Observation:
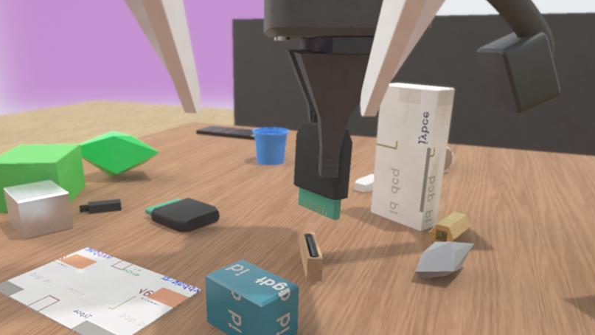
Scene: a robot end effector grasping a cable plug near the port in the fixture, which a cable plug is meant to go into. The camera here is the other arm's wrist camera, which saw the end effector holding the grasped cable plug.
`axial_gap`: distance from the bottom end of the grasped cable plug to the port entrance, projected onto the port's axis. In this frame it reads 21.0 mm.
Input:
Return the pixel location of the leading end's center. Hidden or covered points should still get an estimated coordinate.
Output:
(317, 211)
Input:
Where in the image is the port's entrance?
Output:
(311, 244)
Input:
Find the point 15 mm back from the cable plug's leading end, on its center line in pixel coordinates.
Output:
(320, 182)
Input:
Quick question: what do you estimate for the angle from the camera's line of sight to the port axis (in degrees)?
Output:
66°
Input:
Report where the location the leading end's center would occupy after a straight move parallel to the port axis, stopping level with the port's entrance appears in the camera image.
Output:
(316, 249)
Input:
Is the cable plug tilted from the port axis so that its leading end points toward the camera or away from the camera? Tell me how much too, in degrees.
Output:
toward, 3°
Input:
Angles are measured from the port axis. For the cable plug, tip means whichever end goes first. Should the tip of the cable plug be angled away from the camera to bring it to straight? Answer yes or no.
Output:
yes
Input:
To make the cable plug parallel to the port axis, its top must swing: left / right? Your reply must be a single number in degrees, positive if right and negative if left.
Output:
-1
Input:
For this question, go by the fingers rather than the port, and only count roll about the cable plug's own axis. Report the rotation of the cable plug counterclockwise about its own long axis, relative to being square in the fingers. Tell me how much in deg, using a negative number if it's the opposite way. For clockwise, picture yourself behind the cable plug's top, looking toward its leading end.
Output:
31
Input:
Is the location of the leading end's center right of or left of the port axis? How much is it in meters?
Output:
right, 0.0027 m
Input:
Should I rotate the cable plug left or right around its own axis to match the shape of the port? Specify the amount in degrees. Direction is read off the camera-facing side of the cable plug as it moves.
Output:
left, 31°
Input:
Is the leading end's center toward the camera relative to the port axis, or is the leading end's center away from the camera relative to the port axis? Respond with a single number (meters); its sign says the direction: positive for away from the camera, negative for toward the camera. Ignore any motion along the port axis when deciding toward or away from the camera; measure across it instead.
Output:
-0.0056
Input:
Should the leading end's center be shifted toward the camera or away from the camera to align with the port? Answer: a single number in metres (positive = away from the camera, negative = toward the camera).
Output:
0.0056
